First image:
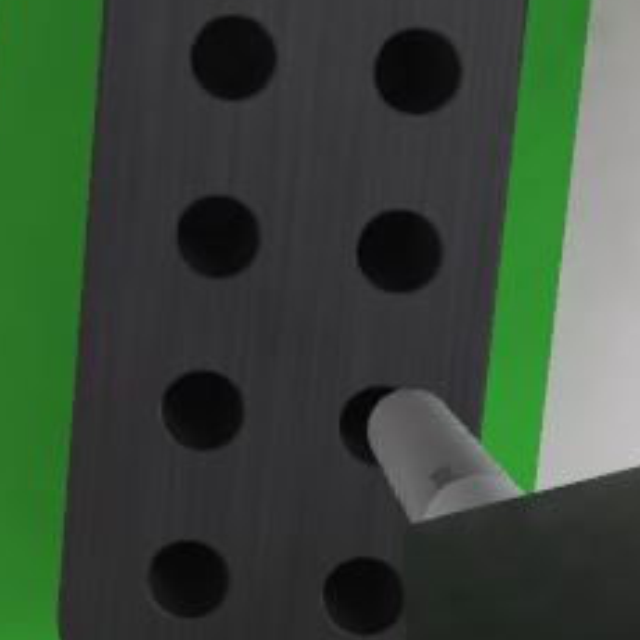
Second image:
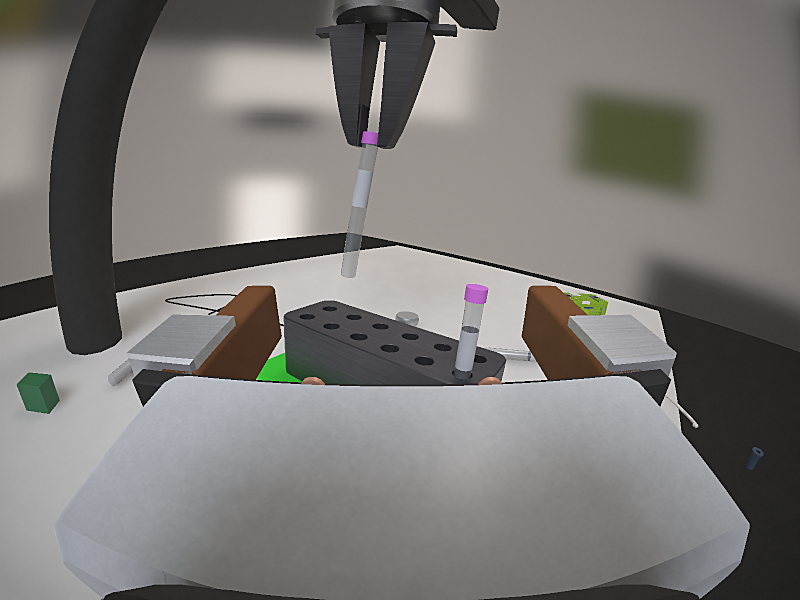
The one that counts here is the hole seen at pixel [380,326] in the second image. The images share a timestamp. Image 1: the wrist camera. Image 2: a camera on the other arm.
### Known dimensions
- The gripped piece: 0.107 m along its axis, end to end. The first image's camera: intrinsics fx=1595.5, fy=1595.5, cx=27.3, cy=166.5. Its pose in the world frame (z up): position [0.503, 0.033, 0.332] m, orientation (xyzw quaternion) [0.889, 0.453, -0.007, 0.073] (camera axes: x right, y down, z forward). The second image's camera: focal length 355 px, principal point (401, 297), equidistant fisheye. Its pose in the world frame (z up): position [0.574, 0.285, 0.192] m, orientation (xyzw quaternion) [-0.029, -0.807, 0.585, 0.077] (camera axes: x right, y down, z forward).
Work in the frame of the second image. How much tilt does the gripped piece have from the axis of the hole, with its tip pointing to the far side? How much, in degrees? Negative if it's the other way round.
2

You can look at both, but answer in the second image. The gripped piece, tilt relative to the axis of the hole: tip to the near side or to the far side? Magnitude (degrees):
Far side, 2 degrees

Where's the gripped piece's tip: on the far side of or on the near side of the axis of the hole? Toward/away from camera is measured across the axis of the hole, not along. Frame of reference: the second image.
Near side

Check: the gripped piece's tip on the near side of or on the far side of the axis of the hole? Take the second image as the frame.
Near side

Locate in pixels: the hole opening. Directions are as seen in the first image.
(217, 237)

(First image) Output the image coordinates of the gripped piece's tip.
(410, 430)

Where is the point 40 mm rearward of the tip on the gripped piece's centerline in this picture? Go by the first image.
(459, 500)

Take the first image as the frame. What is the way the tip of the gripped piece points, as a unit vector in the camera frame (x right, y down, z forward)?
[0.11, -0.03, 0.99]

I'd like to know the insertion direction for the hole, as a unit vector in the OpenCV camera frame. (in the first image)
[0.08, -0.12, 0.99]

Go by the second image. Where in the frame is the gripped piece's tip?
(348, 275)

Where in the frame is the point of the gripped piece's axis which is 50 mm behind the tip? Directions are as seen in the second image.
(358, 210)

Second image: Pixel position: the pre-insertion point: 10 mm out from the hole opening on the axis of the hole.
(381, 314)

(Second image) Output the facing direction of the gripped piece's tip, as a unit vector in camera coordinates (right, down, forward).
[-0.19, 0.93, 0.32]

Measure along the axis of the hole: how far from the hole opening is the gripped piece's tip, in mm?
43.8 mm

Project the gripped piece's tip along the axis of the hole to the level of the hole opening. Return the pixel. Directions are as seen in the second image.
(345, 329)

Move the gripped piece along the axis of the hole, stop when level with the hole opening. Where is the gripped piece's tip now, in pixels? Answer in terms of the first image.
(367, 351)

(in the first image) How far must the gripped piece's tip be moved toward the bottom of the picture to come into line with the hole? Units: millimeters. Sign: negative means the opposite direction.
-18.1

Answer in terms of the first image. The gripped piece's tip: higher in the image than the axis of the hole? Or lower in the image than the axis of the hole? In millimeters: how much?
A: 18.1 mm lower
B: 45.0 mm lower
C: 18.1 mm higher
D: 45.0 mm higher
A
